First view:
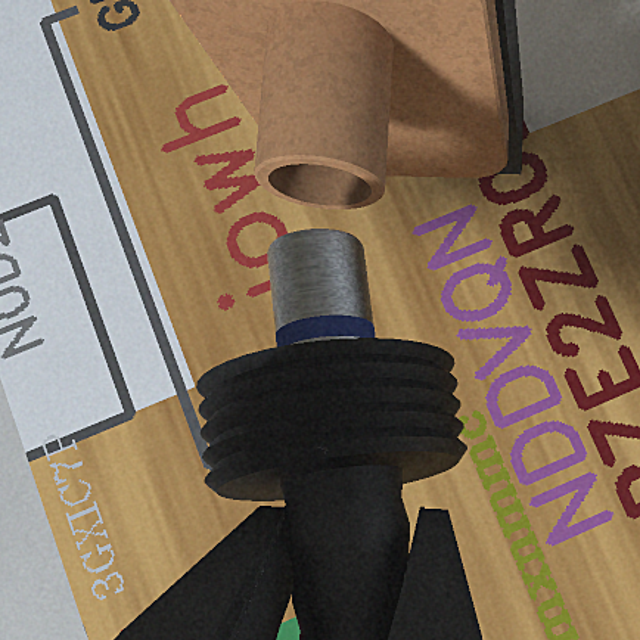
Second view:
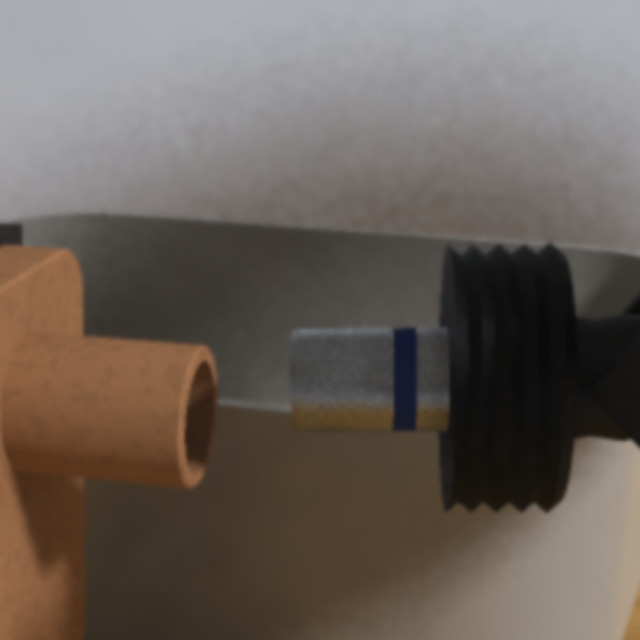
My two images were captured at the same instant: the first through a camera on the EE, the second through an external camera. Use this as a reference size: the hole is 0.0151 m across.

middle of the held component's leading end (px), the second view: x=292, y=380

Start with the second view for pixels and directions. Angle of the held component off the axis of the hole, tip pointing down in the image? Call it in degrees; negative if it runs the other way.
5

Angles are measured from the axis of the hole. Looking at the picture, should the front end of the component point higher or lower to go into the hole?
higher
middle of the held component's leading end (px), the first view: x=315, y=247
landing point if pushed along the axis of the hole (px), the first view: x=321, y=170
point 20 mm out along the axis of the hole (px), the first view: x=311, y=313

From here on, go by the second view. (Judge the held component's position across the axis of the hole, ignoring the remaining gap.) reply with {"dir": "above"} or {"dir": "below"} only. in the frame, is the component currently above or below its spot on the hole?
{"dir": "above"}

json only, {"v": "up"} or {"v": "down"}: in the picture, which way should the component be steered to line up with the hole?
{"v": "down"}
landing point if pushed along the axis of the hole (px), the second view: x=203, y=373

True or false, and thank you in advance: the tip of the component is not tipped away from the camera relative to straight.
True
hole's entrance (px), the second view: x=199, y=417
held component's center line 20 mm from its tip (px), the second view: x=450, y=379
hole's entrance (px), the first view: x=320, y=186

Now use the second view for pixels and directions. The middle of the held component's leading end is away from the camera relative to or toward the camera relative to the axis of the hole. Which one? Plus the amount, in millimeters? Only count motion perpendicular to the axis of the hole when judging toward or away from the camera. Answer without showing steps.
0 mm
